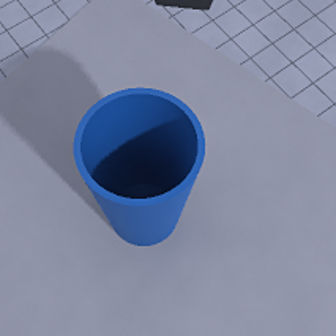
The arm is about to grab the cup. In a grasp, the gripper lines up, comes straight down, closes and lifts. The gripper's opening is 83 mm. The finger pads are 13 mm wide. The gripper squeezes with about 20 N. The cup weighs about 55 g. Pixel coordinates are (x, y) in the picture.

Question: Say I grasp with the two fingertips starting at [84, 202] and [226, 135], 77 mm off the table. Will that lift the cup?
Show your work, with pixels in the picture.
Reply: Way in: clear.
The fingers overlap it by 23 mm from their tips.
Width at the pads: 62 mm
Once gripped, the pads press on it head-on.
Weight: about 55 g
Center of mass: [142, 184], 7 mm horizontally from the middle of where it's gripped
The pads can hold that.
Answer: Yes
